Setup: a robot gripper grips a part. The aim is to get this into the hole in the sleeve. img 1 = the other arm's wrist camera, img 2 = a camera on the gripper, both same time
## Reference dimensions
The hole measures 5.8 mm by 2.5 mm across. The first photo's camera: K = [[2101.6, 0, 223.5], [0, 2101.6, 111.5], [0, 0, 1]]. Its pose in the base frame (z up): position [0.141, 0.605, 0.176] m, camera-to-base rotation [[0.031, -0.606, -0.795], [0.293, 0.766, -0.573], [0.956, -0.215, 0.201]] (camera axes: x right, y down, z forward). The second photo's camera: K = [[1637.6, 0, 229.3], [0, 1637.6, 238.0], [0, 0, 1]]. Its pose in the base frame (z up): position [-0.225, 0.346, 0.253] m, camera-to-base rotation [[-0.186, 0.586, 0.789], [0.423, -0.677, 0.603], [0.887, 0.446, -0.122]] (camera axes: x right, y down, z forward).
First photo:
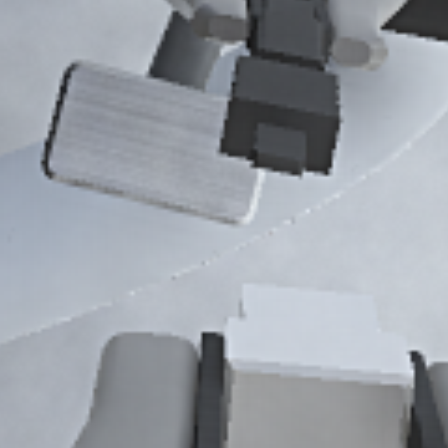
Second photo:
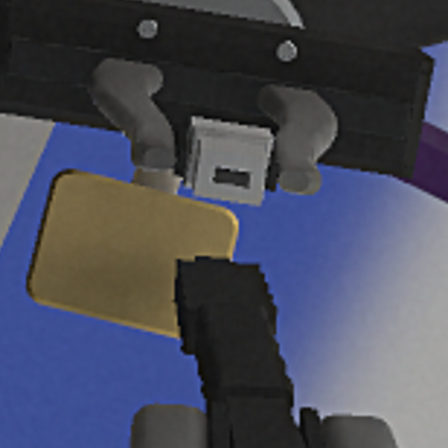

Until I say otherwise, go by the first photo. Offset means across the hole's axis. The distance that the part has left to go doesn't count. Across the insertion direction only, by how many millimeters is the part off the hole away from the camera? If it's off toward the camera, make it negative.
-8.8 mm

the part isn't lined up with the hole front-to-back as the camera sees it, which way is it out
forward, toward the camera

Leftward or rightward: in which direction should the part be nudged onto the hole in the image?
Rightward
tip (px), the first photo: (277, 164)
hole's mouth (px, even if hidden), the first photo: (303, 333)
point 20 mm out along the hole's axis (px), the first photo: (297, 269)
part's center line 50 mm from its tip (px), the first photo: (284, 72)
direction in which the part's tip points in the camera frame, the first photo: [-0.04, 0.20, -0.98]
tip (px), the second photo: (211, 262)
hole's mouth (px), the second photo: (230, 177)
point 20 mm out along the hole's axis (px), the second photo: (236, 200)
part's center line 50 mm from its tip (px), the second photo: (236, 356)
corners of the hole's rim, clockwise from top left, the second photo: (214, 167), (249, 172), (246, 187), (212, 182)
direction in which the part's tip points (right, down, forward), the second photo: [-0.07, -0.22, 0.97]
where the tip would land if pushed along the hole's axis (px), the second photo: (206, 224)
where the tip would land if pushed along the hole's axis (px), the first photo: (283, 237)
